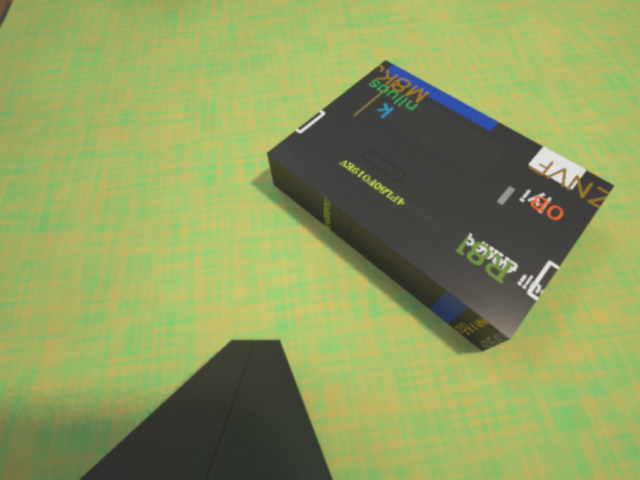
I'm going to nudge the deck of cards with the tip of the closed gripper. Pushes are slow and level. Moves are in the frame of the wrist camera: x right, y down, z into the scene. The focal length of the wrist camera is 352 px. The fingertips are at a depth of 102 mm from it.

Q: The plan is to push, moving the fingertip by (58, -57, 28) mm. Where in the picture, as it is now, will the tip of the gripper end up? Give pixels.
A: (429, 180)

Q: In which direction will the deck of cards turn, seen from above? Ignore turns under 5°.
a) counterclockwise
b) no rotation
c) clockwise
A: b
